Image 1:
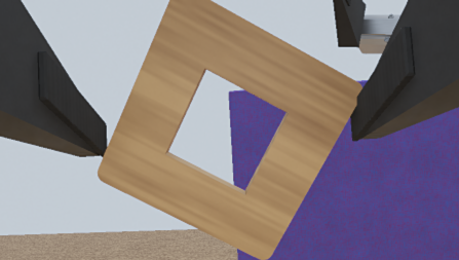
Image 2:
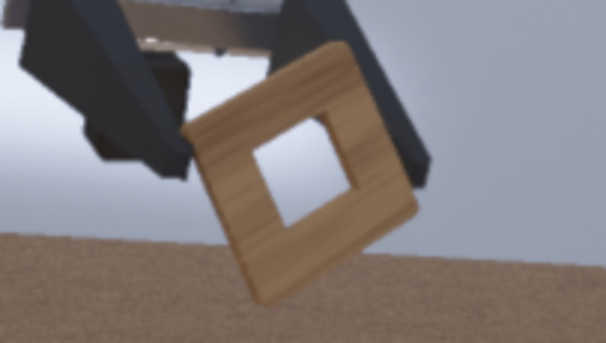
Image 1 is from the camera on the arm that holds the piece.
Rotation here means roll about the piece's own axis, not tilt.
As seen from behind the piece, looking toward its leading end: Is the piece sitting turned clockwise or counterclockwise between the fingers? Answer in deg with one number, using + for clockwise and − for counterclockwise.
+30

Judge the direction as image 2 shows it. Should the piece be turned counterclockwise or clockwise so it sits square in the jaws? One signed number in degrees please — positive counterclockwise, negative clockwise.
-30

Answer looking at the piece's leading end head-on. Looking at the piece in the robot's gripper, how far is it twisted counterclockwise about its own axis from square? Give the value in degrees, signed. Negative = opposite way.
+30
